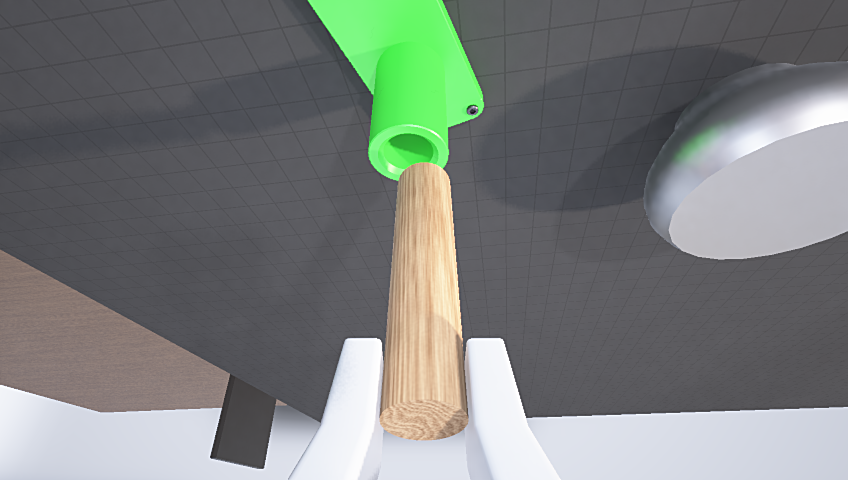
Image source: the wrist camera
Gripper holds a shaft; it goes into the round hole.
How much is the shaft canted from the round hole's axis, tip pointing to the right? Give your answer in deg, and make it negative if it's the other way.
0
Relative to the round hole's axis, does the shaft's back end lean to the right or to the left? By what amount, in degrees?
0°
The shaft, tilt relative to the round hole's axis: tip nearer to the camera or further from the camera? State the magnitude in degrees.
further, 15°
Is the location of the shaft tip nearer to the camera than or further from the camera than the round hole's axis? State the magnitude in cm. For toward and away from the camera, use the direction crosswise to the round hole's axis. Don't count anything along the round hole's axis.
further, 0.03 cm
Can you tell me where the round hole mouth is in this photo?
(408,156)
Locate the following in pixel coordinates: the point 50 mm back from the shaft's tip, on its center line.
(424,296)
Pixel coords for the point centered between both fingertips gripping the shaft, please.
(423,366)
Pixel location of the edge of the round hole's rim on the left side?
(383,155)
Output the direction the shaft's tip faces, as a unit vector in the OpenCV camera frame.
[0.00, -0.67, 0.74]
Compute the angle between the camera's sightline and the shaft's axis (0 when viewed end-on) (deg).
35°
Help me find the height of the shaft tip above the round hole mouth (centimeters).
1.32 cm
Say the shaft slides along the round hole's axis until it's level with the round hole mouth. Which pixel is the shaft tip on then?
(423,156)
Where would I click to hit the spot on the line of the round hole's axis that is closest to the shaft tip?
(407,184)
